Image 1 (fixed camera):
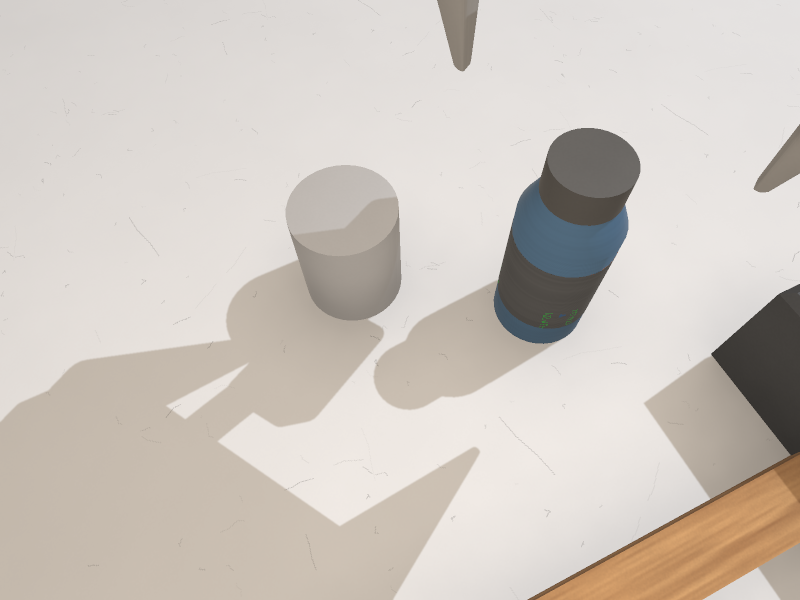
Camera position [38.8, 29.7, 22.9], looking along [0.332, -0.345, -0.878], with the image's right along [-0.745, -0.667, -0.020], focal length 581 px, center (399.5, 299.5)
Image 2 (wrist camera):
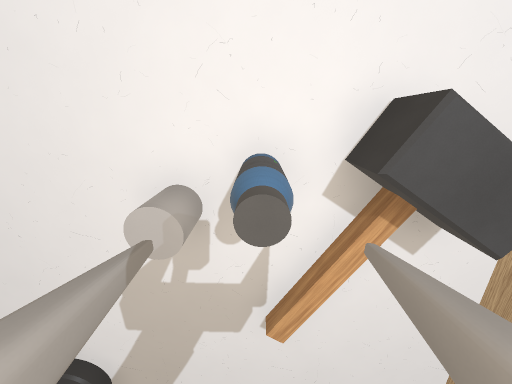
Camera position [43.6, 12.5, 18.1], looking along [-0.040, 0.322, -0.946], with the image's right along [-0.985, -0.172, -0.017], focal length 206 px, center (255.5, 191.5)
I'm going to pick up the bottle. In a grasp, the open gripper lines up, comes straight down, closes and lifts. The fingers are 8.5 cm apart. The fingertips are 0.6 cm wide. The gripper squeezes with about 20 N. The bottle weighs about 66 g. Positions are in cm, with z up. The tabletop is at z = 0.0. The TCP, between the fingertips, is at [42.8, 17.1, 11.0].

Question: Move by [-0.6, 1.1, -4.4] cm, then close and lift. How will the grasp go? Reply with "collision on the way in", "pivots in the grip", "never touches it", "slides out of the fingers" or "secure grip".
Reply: slides out of the fingers
